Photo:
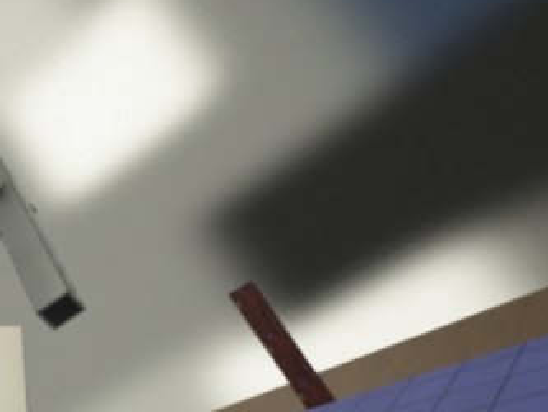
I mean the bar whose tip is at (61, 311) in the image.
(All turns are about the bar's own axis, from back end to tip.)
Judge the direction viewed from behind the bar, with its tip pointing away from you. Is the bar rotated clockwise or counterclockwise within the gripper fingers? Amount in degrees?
7° counterclockwise

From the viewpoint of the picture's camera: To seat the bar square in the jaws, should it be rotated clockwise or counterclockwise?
Counterclockwise

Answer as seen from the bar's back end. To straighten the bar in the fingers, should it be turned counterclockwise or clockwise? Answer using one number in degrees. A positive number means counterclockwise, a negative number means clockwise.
-7
